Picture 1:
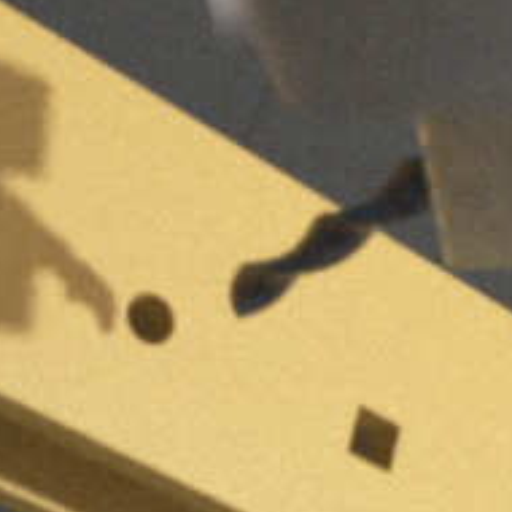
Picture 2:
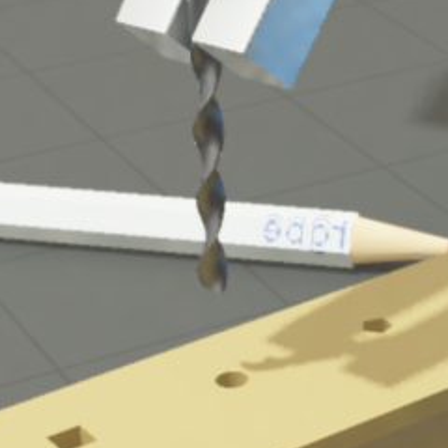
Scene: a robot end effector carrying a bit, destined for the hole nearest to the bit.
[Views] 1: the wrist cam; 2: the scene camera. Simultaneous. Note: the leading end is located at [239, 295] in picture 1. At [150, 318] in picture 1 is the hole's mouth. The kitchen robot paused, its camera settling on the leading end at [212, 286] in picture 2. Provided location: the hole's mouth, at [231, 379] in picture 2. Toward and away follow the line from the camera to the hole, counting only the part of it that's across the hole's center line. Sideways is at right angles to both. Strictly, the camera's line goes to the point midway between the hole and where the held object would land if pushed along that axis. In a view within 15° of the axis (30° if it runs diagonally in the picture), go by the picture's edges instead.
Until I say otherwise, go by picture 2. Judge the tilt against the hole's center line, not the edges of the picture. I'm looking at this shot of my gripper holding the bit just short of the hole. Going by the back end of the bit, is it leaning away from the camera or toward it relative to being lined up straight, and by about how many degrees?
Toward the camera, 2°

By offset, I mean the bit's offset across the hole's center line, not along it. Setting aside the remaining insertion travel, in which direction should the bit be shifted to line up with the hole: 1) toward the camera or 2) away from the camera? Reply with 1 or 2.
1

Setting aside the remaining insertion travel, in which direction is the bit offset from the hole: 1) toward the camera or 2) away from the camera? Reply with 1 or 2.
2
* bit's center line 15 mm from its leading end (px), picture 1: [355, 222]
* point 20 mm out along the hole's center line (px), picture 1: [291, 240]
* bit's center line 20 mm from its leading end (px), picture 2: [208, 146]
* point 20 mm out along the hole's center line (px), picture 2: [221, 244]
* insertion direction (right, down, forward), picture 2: [-0.01, 0.87, 0.49]
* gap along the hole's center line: 13.2 mm
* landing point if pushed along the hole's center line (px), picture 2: [219, 374]
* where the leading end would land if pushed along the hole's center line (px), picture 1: [149, 343]
